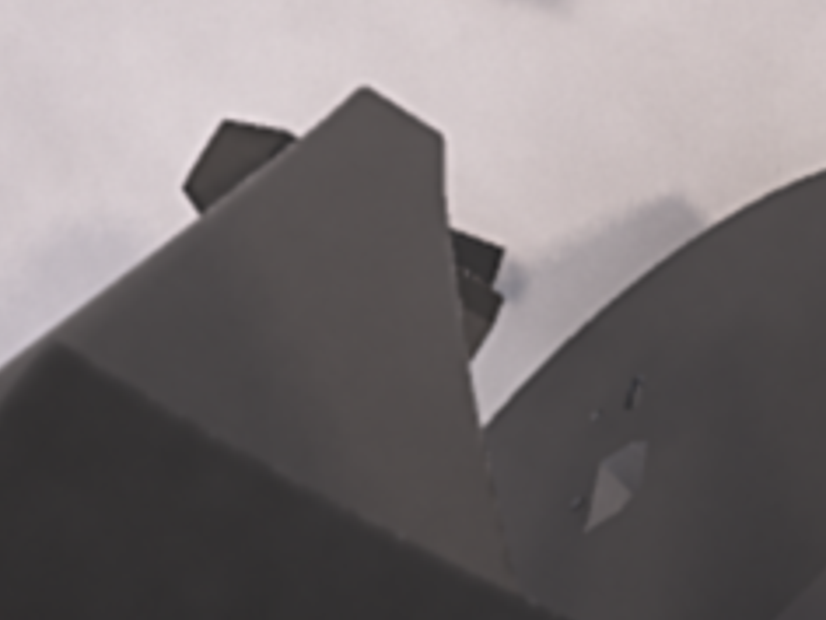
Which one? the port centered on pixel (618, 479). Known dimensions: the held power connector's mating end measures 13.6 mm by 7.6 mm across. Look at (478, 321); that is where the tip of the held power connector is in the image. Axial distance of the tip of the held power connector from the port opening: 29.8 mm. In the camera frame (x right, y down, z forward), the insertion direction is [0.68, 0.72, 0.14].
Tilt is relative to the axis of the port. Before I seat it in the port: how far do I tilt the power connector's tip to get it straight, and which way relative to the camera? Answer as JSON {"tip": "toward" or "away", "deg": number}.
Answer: {"tip": "toward", "deg": 3}
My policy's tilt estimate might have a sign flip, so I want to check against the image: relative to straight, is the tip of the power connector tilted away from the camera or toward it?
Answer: The tip is tilted away from the camera.
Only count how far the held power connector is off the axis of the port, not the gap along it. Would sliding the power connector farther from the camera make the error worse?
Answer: No
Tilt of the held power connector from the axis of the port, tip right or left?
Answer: right
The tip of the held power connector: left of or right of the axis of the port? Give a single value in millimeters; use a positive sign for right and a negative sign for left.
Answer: 1.5
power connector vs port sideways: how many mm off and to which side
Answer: 1.5 mm, right
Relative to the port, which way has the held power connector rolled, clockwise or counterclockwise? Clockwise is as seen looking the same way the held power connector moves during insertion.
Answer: counterclockwise
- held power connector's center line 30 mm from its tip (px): (239, 174)
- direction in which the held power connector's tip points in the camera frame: [0.82, 0.52, 0.21]
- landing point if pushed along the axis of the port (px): (654, 498)
